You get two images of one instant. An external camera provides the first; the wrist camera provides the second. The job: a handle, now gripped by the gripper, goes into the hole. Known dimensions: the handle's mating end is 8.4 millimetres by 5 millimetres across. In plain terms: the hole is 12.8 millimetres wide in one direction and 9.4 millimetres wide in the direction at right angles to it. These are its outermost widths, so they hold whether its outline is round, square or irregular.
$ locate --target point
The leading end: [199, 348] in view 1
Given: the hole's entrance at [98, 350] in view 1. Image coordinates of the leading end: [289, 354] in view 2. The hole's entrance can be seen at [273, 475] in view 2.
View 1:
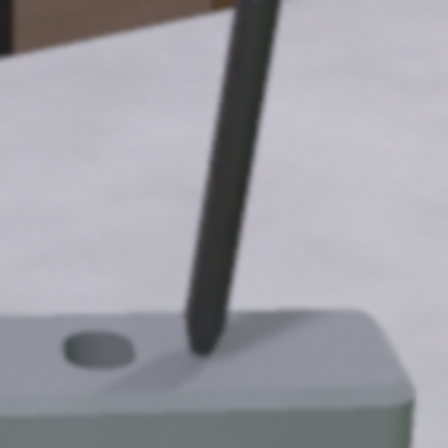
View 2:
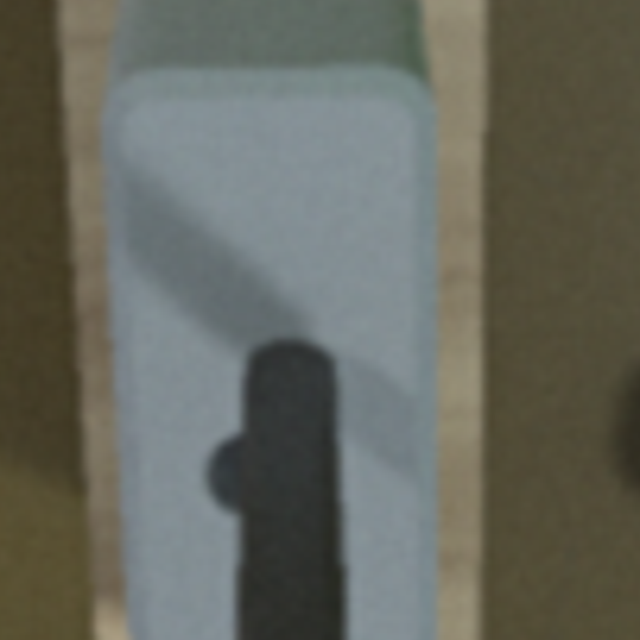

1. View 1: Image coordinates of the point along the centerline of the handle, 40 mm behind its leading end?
[250, 50]
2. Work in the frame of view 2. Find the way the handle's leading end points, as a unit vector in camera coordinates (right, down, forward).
[-0.05, -0.32, 0.95]
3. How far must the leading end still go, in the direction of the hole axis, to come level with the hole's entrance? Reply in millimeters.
0.7 mm
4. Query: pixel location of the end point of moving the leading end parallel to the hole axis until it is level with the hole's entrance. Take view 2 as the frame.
[289, 350]
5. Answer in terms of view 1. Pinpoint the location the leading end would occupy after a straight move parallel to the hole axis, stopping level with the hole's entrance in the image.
[199, 353]
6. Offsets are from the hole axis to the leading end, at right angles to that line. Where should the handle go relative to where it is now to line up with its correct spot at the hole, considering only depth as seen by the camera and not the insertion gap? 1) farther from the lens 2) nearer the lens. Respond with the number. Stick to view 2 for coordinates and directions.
1
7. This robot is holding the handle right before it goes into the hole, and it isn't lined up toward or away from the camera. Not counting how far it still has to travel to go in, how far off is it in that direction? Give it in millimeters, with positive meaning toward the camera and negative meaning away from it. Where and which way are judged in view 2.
+13.1 mm
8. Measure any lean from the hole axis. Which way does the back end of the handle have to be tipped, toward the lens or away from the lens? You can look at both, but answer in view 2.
Away from the lens
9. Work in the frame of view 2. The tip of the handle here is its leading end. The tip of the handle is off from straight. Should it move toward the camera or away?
toward
